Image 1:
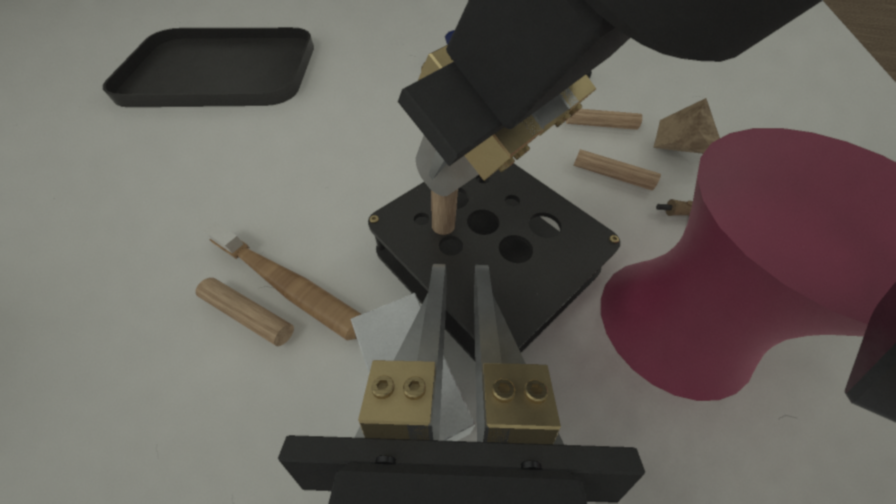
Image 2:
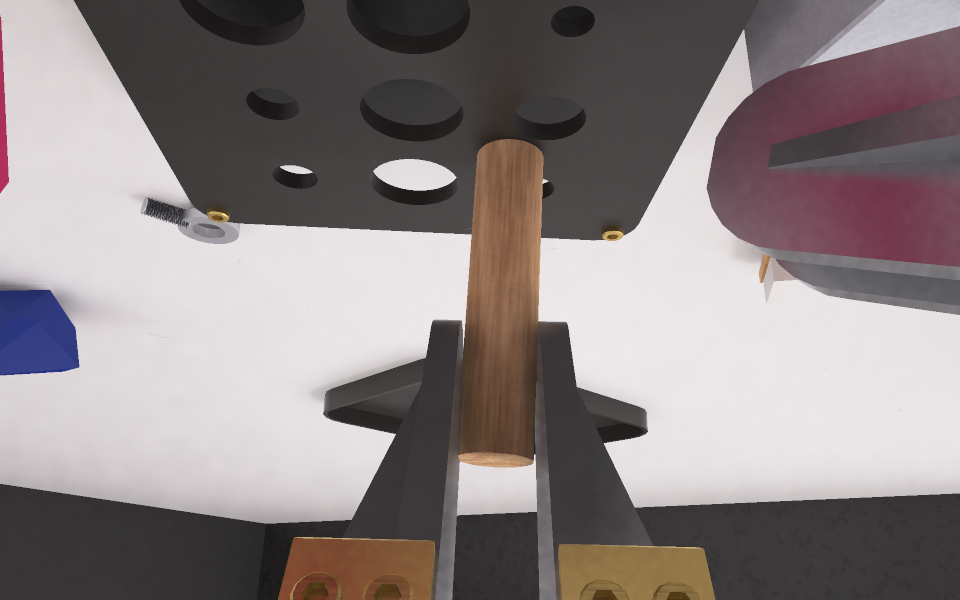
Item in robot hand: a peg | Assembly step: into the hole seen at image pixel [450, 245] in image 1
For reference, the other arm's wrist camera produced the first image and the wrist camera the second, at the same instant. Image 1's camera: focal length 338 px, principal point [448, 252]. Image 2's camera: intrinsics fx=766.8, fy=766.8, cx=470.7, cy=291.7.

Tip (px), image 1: [443, 225]
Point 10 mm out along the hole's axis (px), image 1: [451, 235]
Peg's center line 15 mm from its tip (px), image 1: [444, 208]
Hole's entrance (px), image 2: [549, 119]
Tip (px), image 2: [510, 158]
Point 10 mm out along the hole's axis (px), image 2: [549, 164]
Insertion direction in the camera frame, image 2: [0.03, -0.92, 0.39]
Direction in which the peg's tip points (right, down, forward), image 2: [0.06, -0.92, 0.39]
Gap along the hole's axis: 0 mm
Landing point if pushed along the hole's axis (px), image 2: [510, 156]
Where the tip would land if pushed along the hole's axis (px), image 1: [443, 225]
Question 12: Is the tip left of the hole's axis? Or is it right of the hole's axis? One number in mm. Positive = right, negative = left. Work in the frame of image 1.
-5
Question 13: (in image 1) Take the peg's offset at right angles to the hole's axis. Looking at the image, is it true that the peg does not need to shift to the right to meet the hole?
No
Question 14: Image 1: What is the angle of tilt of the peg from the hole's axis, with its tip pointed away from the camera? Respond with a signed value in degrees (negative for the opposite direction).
-2
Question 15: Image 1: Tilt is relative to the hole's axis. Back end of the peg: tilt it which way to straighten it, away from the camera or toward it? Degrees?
Toward the camera, 2°
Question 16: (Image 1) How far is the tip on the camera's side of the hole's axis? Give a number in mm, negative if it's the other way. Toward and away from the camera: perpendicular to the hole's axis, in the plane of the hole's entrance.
-14
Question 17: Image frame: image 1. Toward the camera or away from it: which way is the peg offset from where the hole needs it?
Away
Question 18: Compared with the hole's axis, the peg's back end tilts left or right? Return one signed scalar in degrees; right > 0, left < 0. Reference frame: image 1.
1
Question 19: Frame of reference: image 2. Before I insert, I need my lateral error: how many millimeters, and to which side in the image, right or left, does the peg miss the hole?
8 mm, left
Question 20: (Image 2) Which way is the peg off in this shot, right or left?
It's off to the left.
